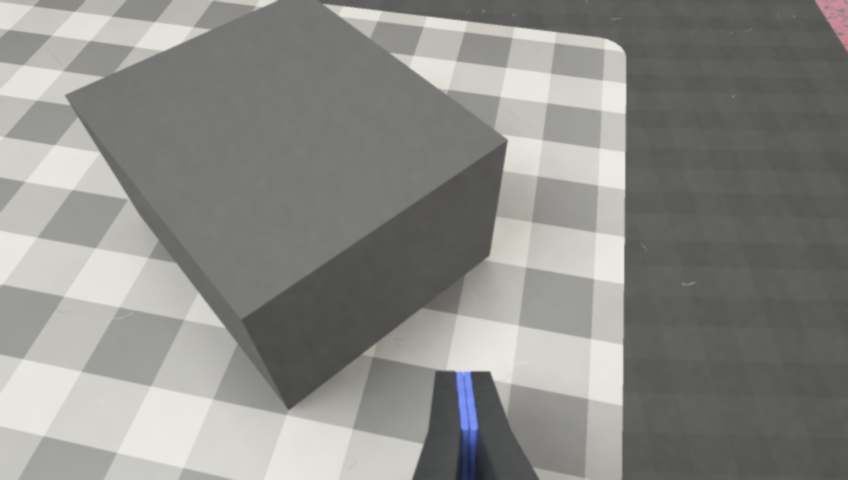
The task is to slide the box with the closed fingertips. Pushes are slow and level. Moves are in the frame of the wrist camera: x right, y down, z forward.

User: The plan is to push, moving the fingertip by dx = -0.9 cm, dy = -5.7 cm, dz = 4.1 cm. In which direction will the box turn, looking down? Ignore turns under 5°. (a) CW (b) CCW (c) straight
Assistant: b

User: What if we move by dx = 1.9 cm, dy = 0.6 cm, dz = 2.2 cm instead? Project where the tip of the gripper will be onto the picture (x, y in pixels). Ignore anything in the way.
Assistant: (517, 406)

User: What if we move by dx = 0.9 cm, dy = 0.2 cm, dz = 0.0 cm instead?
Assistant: (493, 416)
